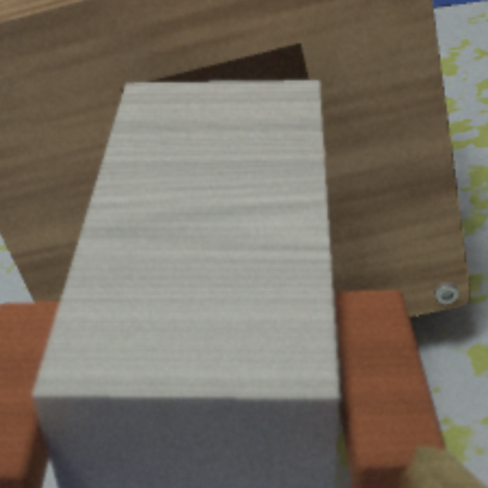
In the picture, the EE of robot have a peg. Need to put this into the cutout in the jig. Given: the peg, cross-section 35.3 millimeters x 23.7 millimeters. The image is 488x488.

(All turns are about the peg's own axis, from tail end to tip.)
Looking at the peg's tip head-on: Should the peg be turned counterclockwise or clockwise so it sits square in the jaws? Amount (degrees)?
Counterclockwise, 0.2 degrees

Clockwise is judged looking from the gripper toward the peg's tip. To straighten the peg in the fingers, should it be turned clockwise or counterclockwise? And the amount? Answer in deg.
Clockwise, 0.2 degrees

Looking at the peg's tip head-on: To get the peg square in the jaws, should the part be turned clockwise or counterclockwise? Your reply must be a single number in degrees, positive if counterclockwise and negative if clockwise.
0.2
